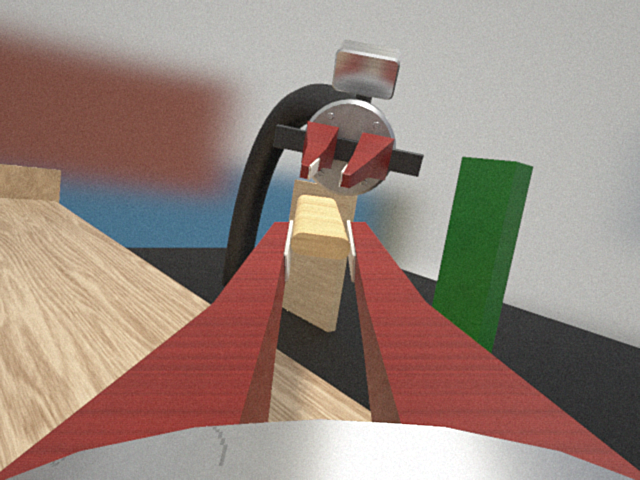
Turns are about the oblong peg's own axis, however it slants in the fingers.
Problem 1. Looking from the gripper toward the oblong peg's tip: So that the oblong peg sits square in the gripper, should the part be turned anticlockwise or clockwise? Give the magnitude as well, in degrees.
Anticlockwise, 8°

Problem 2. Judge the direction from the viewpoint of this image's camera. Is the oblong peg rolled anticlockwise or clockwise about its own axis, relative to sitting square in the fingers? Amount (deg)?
Clockwise, 8°

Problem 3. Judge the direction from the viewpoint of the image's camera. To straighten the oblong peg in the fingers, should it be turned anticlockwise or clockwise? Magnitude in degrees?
Anticlockwise, 8°

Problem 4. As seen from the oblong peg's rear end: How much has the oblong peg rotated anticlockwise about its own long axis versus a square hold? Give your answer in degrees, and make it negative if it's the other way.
-8
